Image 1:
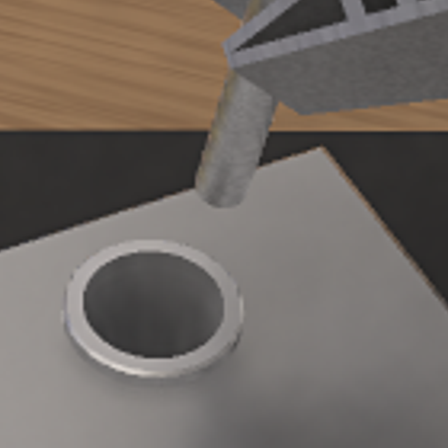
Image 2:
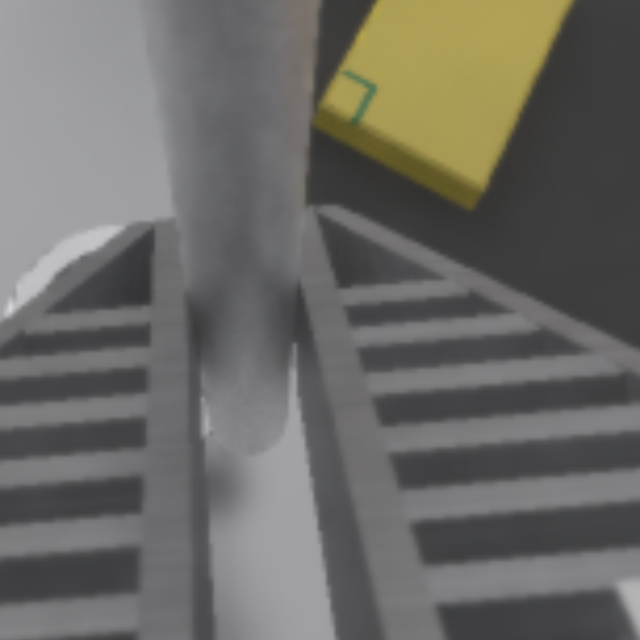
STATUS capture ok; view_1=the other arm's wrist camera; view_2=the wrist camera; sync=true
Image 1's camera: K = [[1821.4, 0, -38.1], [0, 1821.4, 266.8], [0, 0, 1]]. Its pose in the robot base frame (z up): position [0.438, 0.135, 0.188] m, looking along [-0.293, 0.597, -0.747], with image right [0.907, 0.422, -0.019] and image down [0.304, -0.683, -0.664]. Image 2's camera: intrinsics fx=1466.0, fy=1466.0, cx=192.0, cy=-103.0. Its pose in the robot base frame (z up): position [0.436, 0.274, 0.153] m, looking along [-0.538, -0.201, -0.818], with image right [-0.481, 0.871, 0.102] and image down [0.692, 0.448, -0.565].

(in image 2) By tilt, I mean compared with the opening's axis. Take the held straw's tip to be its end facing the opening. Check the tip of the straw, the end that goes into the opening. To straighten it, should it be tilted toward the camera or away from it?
Toward the camera
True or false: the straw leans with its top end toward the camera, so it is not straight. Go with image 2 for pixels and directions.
True
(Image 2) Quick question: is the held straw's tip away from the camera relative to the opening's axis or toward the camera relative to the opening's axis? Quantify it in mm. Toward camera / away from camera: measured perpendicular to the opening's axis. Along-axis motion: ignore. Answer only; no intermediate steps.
toward, 5 mm
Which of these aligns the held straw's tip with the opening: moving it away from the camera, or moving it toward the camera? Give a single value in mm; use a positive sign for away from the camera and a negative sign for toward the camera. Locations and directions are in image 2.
5
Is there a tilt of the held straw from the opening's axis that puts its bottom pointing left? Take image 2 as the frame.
no
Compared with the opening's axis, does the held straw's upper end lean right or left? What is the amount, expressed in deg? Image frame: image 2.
left, 6 degrees
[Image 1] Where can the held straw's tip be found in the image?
[221, 186]
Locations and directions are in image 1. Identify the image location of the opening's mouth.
[153, 303]
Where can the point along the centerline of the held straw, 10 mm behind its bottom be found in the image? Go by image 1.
[239, 130]
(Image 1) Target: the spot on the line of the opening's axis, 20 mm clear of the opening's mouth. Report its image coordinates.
[165, 176]
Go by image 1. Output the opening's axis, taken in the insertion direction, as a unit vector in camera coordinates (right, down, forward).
[0.02, 0.66, 0.75]
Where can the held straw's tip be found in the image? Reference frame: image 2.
[248, 413]
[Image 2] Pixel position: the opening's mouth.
[125, 337]
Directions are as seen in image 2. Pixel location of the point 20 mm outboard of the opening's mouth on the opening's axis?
[144, 246]
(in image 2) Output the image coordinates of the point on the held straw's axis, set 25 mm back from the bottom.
[244, 329]
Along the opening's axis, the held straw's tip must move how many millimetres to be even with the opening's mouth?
9 mm
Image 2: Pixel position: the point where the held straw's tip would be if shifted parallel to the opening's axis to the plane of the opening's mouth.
[232, 444]
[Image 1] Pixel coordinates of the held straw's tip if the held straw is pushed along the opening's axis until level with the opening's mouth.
[214, 241]
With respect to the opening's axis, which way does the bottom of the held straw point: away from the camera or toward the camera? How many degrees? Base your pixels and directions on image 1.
away, 7 degrees
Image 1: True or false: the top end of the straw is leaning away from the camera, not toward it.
False
